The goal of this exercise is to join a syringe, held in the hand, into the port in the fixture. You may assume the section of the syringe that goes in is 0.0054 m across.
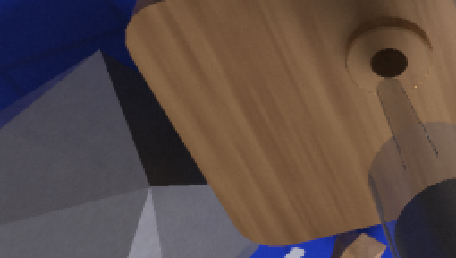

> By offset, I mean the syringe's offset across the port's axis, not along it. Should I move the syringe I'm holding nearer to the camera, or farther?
I should move it nearer.
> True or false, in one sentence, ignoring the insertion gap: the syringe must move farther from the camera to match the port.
False, it must not move farther from the camera.
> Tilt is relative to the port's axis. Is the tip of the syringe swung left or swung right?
It's swung left.
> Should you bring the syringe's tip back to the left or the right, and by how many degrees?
The right, 11°
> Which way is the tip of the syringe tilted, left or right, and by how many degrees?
Left, 11 degrees
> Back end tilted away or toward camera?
toward
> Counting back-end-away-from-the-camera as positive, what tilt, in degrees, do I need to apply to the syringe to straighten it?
9 degrees
